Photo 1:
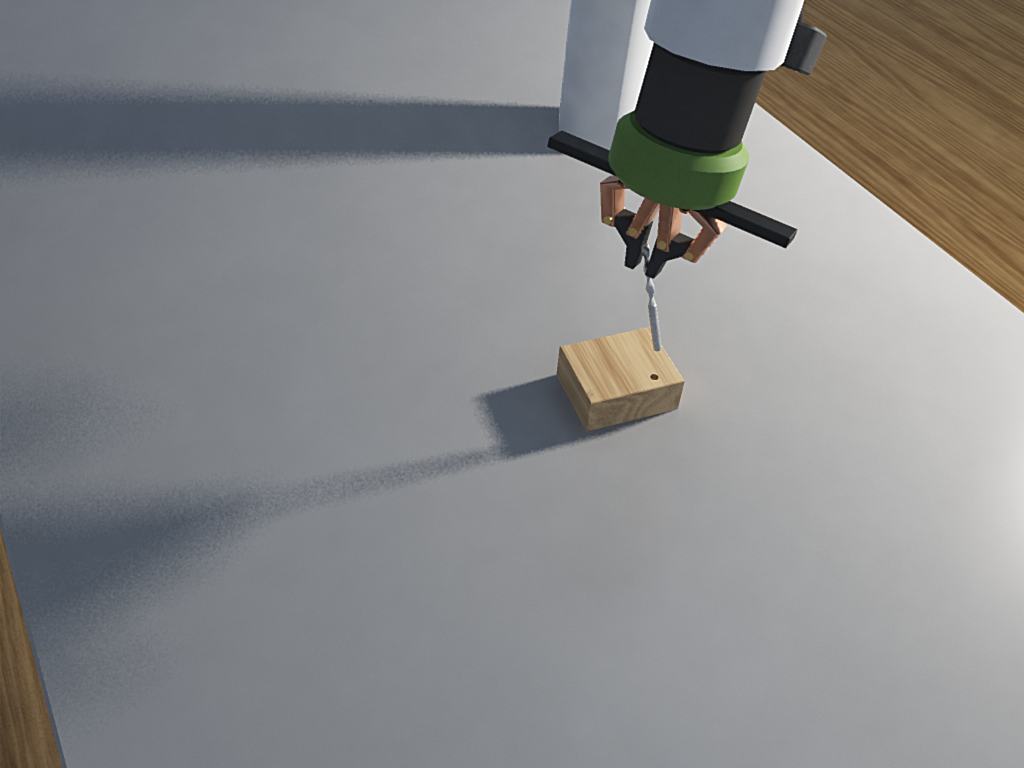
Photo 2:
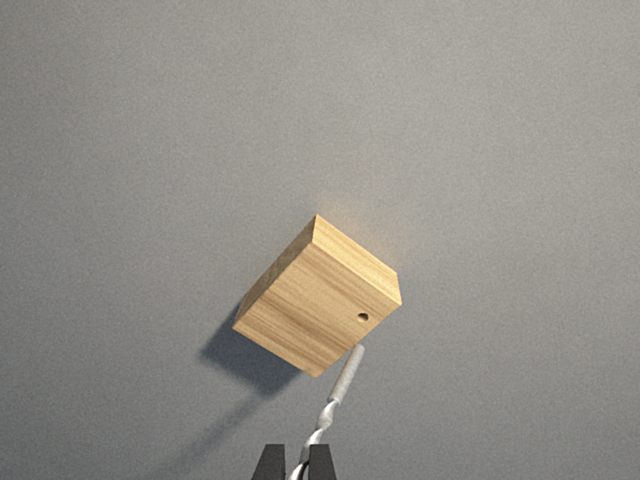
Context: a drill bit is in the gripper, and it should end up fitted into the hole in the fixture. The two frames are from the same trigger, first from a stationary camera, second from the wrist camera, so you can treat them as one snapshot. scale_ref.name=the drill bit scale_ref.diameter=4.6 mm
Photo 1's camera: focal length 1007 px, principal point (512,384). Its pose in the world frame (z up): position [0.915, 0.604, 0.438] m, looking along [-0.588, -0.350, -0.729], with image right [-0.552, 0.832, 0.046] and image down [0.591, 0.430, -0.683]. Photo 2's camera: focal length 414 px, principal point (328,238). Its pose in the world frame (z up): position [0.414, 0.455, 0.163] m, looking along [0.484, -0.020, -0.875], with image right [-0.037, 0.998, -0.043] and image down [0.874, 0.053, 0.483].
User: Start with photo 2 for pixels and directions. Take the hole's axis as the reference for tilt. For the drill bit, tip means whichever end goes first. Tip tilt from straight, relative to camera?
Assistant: 6° away from the camera.
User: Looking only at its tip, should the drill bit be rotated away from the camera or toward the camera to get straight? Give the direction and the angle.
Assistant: Toward the camera, 6°
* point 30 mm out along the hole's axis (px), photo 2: (365,370)
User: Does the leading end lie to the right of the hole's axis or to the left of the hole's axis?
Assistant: left
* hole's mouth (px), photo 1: (654,377)
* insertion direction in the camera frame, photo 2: [0.04, -0.48, 0.87]
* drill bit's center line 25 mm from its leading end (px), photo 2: (337,394)
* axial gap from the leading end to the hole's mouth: 20.0 mm
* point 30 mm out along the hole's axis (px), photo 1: (662,339)
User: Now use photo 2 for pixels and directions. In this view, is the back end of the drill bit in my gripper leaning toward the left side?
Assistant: Yes
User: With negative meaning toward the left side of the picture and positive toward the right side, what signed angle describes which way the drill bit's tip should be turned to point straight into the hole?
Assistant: -18°
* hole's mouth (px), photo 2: (362,317)
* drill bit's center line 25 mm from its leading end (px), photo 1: (652,311)
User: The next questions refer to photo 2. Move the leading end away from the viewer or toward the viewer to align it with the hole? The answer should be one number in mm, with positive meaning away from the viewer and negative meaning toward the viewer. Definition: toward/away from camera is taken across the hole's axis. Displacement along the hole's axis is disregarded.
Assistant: +1.4
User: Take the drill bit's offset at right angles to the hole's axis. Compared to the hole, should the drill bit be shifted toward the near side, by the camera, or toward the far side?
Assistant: Toward the far side, 1.4 mm.
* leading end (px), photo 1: (657,349)
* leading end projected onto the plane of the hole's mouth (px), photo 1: (652,374)
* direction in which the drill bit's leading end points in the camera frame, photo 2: [0.36, -0.38, 0.86]
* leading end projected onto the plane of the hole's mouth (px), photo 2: (358,314)
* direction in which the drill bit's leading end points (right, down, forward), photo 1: [0.18, 0.82, 0.54]
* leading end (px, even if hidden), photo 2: (359,348)
